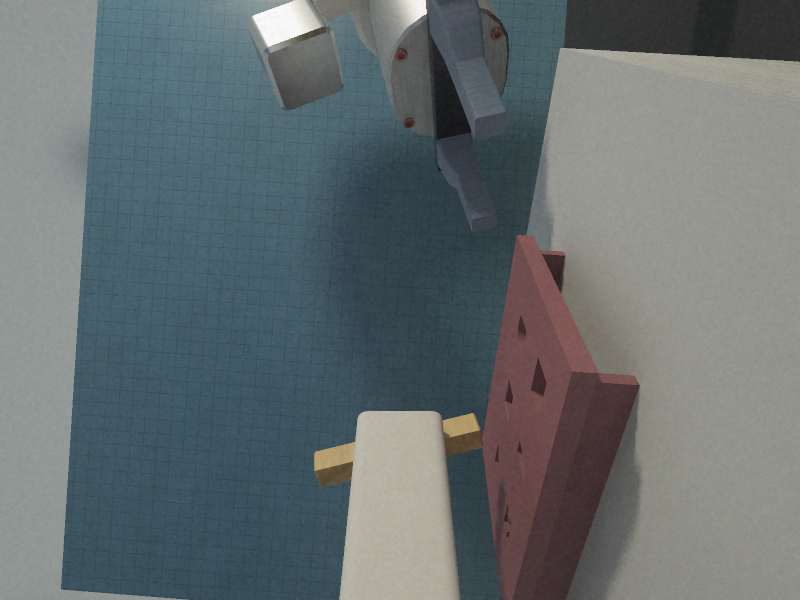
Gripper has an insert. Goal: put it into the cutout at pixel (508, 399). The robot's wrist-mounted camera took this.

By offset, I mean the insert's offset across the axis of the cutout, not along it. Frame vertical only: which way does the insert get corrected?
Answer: Toward the top

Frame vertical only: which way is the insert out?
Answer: Toward the bottom

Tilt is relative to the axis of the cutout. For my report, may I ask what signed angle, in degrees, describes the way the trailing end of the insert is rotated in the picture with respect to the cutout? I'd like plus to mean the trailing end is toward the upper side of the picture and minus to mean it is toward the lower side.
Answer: -18°
